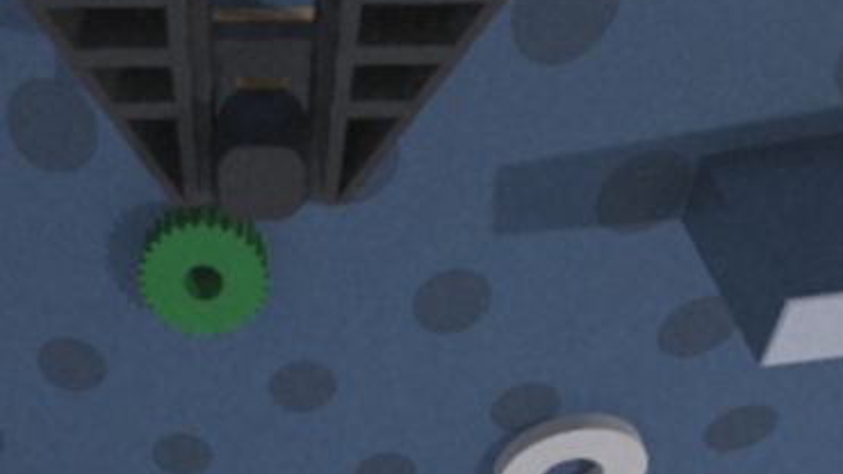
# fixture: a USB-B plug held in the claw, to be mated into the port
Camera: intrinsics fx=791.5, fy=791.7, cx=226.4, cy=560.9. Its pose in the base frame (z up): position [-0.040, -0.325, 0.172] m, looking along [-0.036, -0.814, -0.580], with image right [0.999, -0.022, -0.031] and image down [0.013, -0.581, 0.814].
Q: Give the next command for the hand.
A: It's lined up and straight, so guide it straight in.
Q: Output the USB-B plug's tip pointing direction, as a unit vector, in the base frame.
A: [0.00, -0.26, -0.97]
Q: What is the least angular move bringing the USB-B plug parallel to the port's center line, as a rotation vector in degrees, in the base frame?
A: [0, 0, 0]
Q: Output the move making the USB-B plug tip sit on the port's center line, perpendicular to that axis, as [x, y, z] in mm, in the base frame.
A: [0.0, 0.0, 0.0]
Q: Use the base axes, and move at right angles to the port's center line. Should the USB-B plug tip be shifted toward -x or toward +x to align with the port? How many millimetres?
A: 0.0 mm
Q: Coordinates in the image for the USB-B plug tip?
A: (261, 113)
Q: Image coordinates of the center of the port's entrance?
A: (261, 102)
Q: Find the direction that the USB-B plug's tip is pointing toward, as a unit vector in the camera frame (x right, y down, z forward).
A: [0.03, -0.63, 0.77]
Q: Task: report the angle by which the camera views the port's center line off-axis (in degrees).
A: 9°
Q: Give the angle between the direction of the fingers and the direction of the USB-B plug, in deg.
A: 70°
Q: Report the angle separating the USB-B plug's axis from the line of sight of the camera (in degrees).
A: 10°
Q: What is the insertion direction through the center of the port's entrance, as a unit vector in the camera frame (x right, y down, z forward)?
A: [0.04, -0.63, 0.77]
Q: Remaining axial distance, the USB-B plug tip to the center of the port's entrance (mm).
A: Unclear when looking along the axis: roughly 2 to 19 mm. A look from the side would help.
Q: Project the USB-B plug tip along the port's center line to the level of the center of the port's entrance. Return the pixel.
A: (261, 102)
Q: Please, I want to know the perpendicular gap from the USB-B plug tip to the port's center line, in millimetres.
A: 0.0 mm
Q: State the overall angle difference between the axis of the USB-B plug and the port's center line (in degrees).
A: 0°
